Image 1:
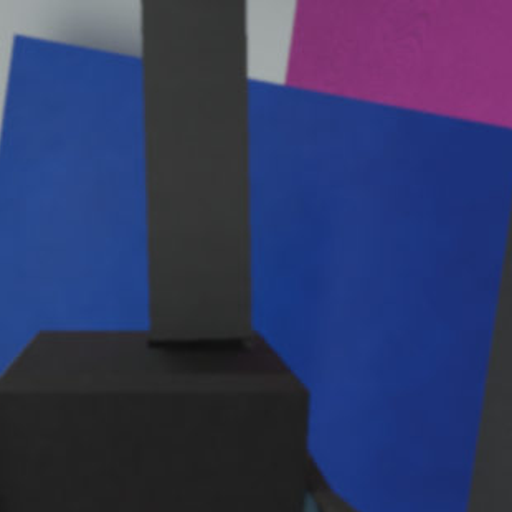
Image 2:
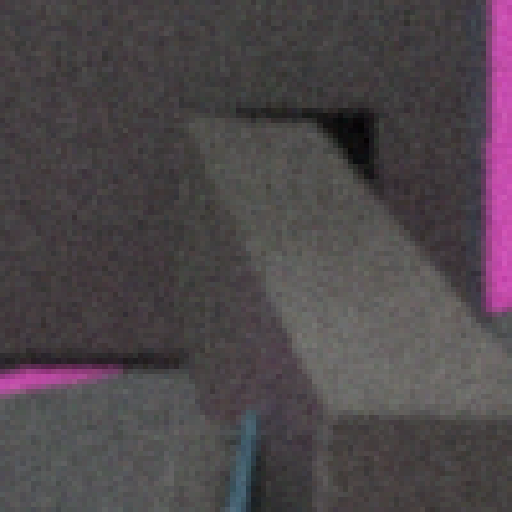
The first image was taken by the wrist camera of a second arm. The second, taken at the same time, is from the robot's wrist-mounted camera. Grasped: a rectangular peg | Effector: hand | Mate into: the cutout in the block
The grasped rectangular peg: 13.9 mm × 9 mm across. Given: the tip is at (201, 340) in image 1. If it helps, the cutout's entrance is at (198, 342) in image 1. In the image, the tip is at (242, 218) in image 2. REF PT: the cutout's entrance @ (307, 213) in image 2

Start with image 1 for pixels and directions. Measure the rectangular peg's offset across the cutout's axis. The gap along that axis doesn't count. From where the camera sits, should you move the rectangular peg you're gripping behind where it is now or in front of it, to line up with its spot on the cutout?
Behind

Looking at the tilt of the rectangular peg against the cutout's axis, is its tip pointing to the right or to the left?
right

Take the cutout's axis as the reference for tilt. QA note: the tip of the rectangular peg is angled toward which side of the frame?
Right

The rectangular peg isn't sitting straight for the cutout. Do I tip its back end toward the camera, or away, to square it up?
Toward

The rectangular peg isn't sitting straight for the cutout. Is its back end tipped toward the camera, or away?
Away

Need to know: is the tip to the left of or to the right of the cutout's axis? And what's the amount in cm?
0.04 cm right

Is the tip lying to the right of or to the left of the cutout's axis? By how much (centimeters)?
0.04 cm right
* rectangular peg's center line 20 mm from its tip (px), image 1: (197, 197)
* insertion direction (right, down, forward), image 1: [0.00, 0.97, 0.22]
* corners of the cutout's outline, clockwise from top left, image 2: (239, 114), (373, 113), (374, 312), (243, 312)
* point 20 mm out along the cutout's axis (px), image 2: (297, 282)
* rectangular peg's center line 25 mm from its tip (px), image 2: (281, 295)
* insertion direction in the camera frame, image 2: [0.00, -0.21, 0.98]
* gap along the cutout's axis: 0.10 cm
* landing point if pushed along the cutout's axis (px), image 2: (243, 215)
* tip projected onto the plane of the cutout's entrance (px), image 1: (200, 347)

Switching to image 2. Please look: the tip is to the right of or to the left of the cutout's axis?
left
